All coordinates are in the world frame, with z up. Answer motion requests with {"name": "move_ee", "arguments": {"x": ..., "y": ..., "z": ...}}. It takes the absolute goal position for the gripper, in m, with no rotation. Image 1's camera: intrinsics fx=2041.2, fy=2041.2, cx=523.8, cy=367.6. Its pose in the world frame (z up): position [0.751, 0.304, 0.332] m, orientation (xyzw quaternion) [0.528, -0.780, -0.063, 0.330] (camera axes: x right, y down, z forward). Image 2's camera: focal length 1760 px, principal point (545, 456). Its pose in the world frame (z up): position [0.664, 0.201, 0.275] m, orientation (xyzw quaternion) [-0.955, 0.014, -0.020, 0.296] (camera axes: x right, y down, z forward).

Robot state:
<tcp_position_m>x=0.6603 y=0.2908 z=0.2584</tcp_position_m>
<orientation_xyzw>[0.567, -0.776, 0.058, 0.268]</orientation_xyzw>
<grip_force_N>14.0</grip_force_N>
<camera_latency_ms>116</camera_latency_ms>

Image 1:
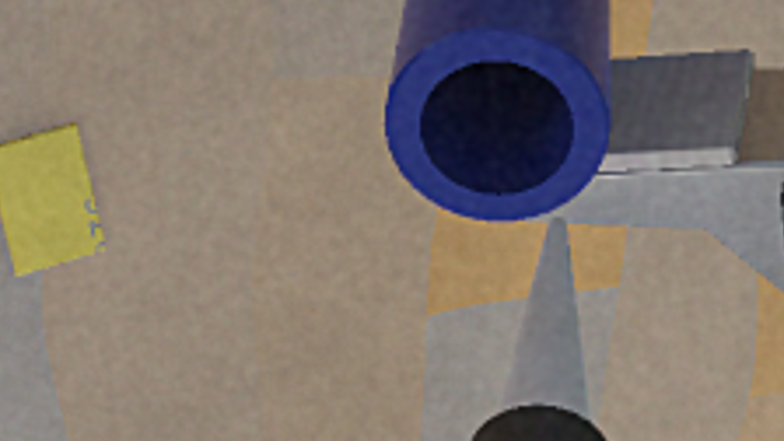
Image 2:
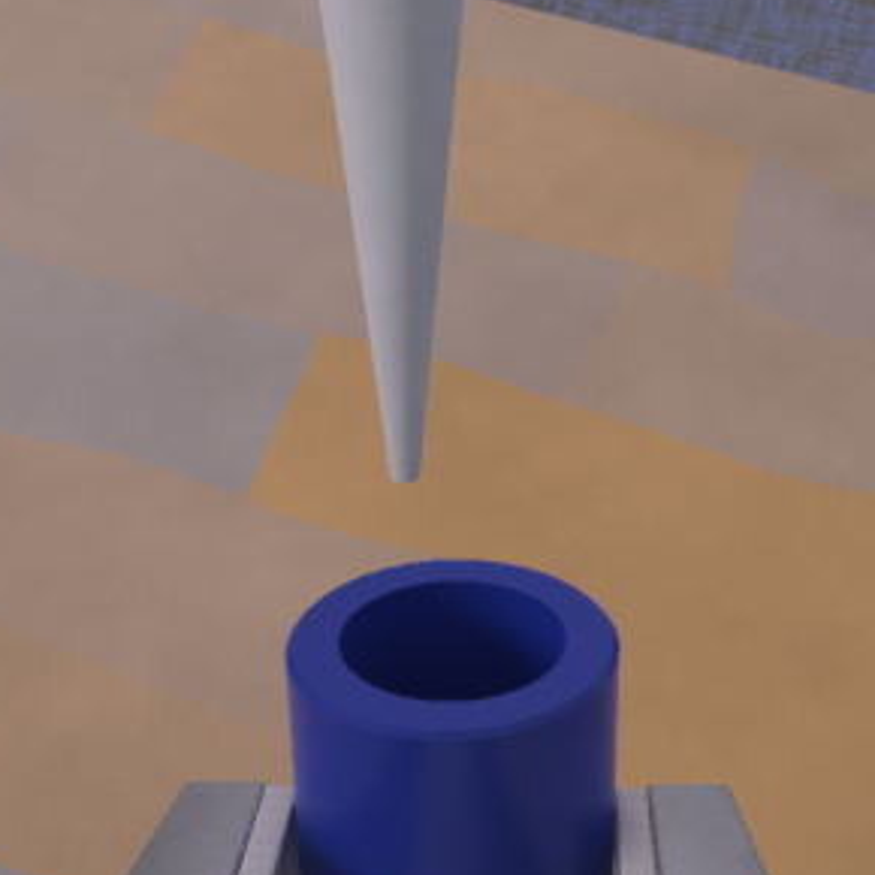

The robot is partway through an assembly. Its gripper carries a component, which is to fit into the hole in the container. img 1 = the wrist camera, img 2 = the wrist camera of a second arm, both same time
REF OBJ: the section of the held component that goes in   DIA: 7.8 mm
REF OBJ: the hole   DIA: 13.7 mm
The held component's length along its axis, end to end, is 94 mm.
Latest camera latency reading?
116 ms
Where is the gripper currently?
x=0.6603 y=0.2908 z=0.2584
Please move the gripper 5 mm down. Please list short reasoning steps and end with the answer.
Now at x=0.6603 y=0.2908 z=0.2584
Move by x=0.0000 y=0.0000 z=-0.0050
x: 0.6603 + 0.0000 = 0.6603
y: 0.2908 + 0.0000 = 0.2908
z: 0.2584 - 0.0050 = 0.2534
Final answer: {"name": "move_ee", "arguments": {"x": 0.6603, "y": 0.2908, "z": 0.2534}}
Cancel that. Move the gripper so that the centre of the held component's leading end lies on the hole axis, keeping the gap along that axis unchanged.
{"name": "move_ee", "arguments": {"x": 0.6627, "y": 0.2955, "z": 0.2558}}
